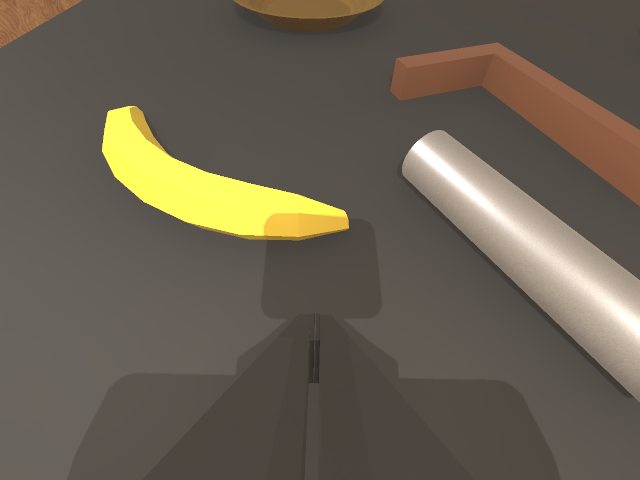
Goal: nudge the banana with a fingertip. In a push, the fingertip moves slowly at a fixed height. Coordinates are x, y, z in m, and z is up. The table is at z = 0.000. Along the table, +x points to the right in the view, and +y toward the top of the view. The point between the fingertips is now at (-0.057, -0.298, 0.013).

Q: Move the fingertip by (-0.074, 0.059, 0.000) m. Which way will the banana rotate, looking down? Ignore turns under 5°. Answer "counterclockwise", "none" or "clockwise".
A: none
